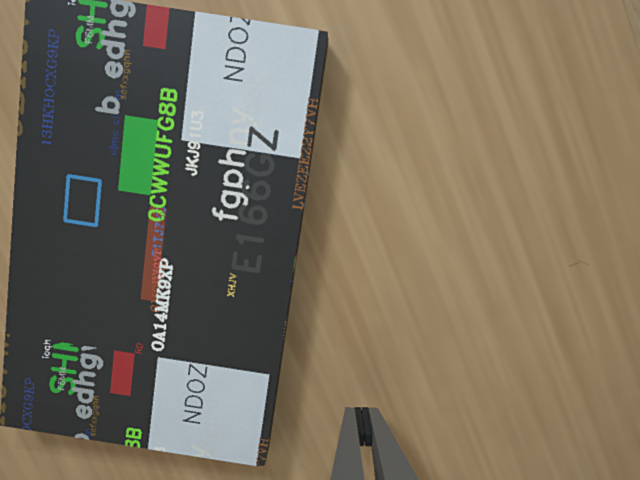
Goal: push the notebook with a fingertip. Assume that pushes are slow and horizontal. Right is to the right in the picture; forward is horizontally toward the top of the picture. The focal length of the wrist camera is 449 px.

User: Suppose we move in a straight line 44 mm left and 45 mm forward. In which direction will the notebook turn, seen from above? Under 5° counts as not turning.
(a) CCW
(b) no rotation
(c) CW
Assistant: b
